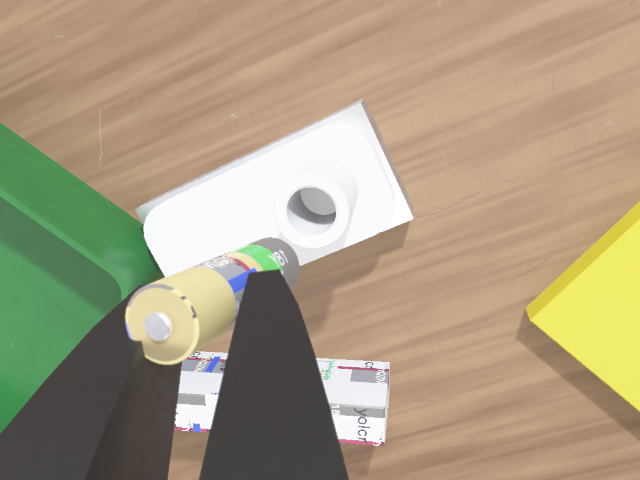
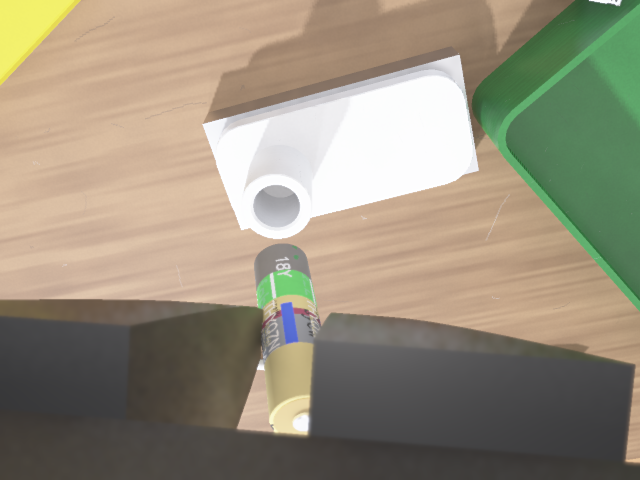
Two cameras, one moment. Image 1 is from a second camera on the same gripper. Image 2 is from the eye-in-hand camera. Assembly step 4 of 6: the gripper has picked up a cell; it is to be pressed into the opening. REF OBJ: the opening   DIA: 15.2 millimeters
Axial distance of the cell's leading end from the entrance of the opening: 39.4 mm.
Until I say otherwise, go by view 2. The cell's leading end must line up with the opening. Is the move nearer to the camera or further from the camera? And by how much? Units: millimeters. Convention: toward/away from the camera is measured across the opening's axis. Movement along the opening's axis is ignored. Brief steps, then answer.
View 2: leading end at (280, 263), opening at (276, 207)
View 1: leading end at (272, 265), opening at (310, 212)
Let g be the gap along the axis, d the offset away from view 2's camera, and s the offset to the right in view 2
s ≈ 2.8 mm
In view 2 it looks 14.7 mm out along the axis: 0.43 g + 0.9 d - 0.01 s = 14.7
In view 1 it looks 15.8 mm out along the axis: 0.32 g - 0.78 d + 0.54 s = 15.8
Solving: g = 39.1 mm, d = -2.3 mm
Answer: further, 2.3 mm
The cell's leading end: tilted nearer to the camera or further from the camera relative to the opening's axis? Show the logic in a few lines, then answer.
Leading end at (280, 263)
50 mm back along its center line: (304, 419)
If it were straight, that would be at (269, 391)
The difference has a component of 28.4 px further from the camera
At about 3.83 px/mm, that's 28.4 / 3.83 = 7.4 mm
Its tail end leans asin(7.4 / 50) = 9° that way, so its leading end points nearer to the camera
Answer: nearer
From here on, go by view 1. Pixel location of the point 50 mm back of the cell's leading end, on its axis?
(160, 325)
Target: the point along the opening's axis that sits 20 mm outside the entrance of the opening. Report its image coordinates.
(298, 232)
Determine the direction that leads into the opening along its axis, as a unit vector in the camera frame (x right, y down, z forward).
[0.15, -0.31, 0.94]
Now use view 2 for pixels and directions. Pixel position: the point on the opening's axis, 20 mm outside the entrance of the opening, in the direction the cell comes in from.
(273, 236)
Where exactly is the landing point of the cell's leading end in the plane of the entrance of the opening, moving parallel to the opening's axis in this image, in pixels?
(286, 201)
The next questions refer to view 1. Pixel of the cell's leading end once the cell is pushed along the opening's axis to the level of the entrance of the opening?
(301, 220)
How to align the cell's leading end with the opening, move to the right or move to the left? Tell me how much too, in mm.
right, 2.7 mm
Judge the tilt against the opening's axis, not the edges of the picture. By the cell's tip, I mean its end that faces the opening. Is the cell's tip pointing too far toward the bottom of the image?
Yes
